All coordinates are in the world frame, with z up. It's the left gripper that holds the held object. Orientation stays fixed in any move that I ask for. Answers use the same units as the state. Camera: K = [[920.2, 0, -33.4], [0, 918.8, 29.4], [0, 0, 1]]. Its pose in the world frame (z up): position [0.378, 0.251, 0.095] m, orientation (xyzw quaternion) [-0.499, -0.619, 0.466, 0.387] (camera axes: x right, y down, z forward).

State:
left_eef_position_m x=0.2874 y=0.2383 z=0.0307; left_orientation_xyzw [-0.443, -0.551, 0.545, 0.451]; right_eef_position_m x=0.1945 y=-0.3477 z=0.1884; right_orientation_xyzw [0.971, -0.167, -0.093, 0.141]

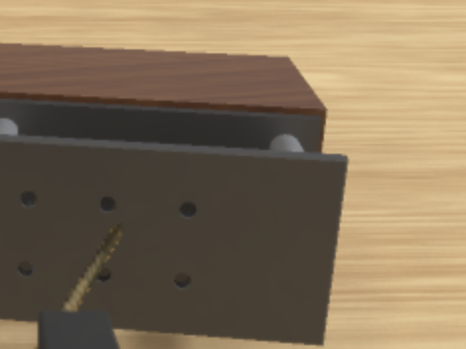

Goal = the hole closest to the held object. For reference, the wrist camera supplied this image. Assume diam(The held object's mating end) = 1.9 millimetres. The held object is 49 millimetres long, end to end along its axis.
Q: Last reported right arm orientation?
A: [0.971, -0.167, -0.093, 0.141]
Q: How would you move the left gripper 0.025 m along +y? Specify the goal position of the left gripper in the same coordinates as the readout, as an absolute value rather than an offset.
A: x=0.2874 y=0.2633 z=0.0307
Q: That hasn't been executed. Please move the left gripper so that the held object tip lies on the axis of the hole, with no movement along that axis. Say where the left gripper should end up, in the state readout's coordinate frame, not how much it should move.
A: x=0.2876 y=0.2363 z=0.0307
